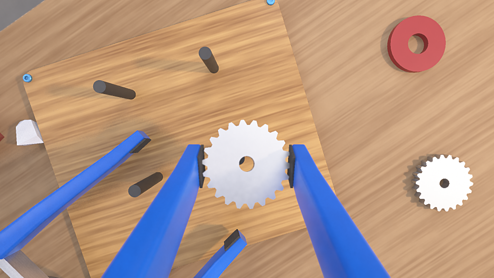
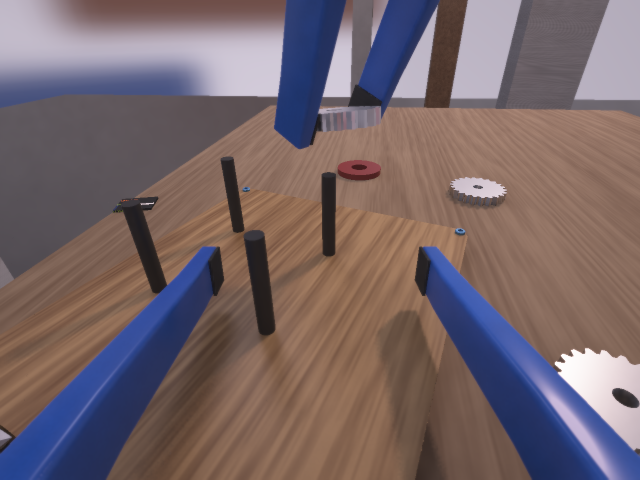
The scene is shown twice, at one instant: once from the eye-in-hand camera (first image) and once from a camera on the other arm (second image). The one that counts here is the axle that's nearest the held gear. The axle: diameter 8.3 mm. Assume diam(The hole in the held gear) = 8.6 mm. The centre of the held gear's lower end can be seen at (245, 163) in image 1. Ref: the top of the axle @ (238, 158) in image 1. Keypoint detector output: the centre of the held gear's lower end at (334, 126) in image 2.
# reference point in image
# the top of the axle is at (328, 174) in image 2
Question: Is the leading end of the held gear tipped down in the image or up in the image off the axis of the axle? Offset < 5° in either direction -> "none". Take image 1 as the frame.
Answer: down
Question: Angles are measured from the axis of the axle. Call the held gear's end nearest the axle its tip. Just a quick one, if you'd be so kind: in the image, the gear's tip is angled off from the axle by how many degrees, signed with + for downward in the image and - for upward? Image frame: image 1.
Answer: +8°
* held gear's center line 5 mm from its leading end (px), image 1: (246, 163)
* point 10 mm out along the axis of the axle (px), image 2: (328, 157)
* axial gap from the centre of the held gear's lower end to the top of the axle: 25.7 mm
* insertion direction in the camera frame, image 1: [0.00, -0.05, 1.00]
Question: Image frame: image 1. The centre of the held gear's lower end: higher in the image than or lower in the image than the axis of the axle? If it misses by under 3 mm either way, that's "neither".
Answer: neither
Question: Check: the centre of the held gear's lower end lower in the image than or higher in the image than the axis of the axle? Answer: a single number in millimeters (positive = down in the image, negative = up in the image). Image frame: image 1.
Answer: 0.0
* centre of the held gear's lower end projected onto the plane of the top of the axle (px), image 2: (334, 172)
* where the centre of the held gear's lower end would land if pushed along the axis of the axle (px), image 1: (245, 158)
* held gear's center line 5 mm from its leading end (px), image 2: (334, 116)
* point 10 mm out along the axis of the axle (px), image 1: (237, 160)
